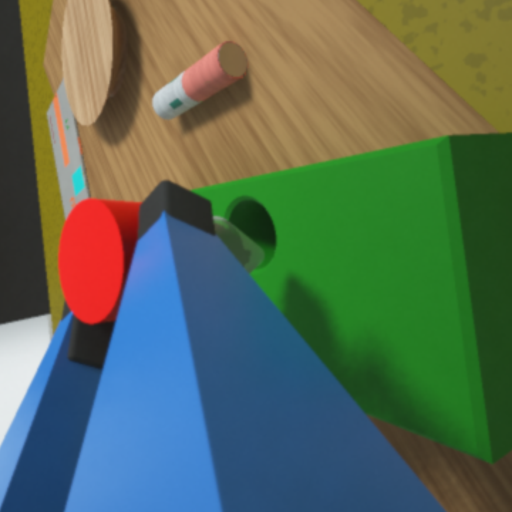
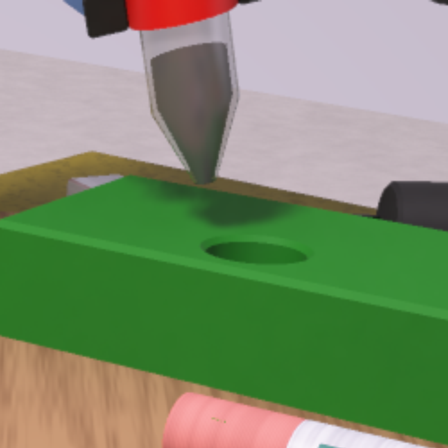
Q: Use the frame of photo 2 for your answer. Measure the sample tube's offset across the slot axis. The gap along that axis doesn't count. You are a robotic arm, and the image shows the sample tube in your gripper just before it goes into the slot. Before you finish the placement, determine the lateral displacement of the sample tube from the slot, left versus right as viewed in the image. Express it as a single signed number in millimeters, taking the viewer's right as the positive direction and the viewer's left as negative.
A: -12.6 mm
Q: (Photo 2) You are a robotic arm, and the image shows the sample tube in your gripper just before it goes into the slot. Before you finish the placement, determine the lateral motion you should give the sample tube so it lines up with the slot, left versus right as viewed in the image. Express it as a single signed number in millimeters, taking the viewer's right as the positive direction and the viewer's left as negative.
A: +12.6 mm
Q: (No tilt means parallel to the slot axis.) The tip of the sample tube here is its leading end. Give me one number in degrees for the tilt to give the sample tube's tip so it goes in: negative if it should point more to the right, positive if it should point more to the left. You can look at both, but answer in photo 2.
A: +14.3°
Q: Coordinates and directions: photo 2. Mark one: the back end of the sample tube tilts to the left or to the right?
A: left
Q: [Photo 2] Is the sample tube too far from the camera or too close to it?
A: Too far from the camera, by 10.5 mm.
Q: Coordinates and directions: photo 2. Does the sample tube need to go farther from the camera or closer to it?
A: Closer to the camera, by 10.5 mm.
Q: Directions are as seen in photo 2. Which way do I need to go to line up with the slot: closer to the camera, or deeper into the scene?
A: Closer to the camera.
